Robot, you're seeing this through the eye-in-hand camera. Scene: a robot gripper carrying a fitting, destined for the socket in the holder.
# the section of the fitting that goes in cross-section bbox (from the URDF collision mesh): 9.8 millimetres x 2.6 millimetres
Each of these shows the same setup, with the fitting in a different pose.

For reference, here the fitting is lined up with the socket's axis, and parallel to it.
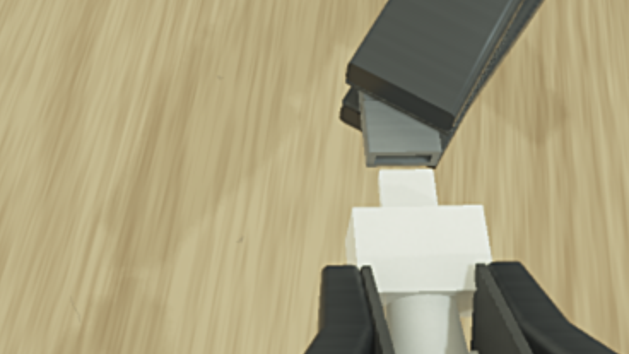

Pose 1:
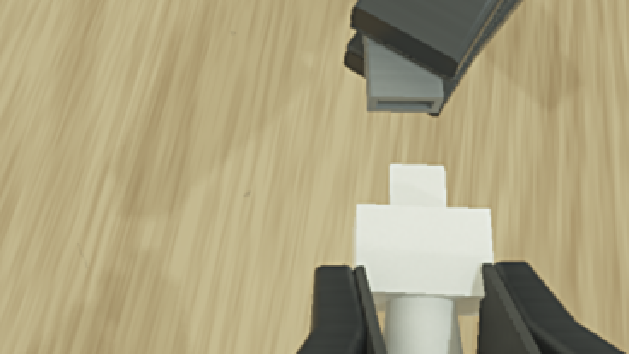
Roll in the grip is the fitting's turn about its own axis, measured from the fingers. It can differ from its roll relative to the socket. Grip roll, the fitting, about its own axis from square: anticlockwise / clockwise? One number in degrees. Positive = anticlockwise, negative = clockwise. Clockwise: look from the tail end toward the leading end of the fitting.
+2.9
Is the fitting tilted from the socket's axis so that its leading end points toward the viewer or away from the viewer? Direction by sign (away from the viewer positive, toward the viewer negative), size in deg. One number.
-2.0
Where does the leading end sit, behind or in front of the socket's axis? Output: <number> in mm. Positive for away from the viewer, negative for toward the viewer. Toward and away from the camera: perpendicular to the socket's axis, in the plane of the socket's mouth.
+4
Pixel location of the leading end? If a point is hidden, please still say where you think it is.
(416, 167)

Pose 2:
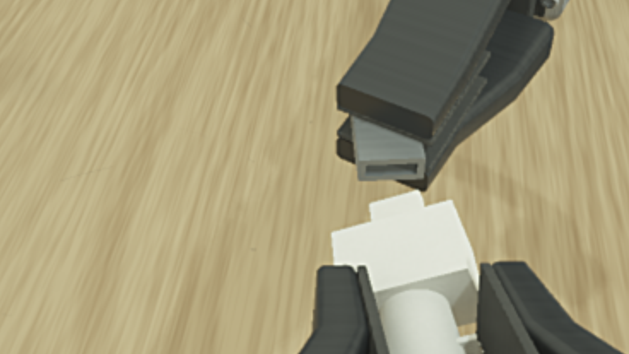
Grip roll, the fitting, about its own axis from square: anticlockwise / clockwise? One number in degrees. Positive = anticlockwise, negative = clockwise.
+22.2
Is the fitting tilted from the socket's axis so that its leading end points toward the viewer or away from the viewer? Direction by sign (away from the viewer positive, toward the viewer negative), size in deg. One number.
+1.5
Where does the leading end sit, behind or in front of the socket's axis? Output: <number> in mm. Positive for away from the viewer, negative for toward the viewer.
-3
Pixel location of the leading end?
(395, 201)

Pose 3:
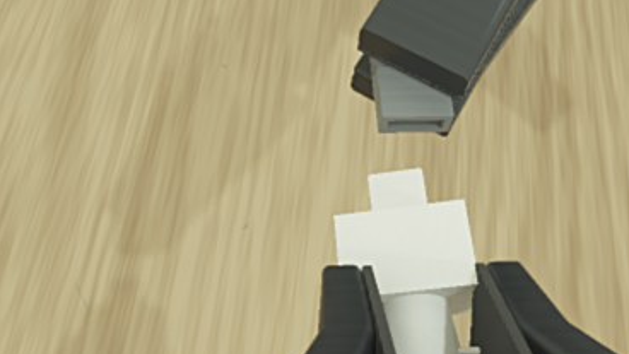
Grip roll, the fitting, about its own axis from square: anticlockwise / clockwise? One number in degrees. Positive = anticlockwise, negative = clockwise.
+12.7
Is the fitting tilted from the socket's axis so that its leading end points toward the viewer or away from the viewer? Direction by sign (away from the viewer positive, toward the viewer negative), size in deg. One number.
+1.1
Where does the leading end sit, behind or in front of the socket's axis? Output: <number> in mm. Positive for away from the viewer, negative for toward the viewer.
+3
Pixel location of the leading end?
(395, 174)

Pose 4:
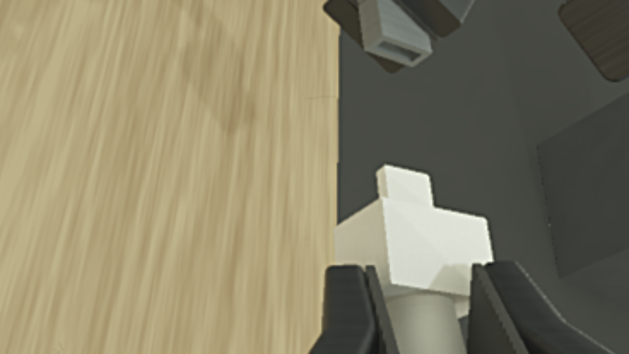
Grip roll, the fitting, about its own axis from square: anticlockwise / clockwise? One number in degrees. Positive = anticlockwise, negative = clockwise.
-28.2
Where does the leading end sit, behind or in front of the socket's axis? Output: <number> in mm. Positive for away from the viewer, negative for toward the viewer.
-4
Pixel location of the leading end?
(402, 172)
